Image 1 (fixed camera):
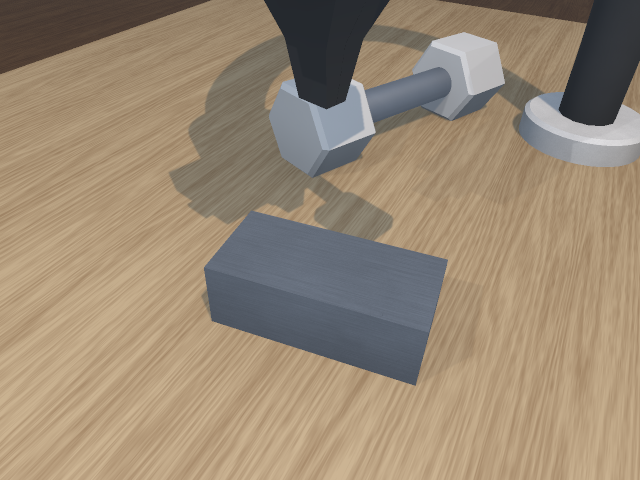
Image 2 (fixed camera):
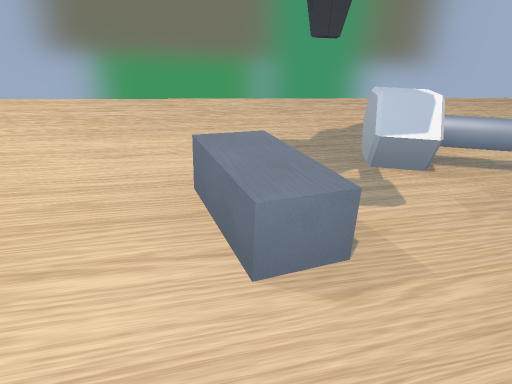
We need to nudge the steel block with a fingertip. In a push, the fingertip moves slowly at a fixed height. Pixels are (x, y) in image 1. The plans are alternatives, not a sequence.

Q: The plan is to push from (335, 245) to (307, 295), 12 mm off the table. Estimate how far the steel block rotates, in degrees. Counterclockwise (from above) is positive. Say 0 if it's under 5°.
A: 16

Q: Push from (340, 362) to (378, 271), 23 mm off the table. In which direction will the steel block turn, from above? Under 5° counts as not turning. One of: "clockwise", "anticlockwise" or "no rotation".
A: anticlockwise

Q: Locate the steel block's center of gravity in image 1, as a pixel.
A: (326, 291)

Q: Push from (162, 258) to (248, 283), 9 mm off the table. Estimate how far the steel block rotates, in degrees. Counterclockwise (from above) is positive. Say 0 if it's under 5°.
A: 0

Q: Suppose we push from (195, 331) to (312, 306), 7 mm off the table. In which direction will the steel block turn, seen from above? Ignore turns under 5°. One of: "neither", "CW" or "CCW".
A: CW

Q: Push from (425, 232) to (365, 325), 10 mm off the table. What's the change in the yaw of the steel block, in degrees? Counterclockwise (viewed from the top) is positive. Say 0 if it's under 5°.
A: -39

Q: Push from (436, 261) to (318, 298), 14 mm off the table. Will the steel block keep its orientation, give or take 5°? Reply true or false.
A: false

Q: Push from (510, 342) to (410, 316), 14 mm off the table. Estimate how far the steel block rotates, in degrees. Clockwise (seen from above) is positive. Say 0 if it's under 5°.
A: 0

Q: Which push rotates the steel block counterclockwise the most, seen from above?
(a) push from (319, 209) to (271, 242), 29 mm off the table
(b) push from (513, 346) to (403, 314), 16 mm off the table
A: (a)
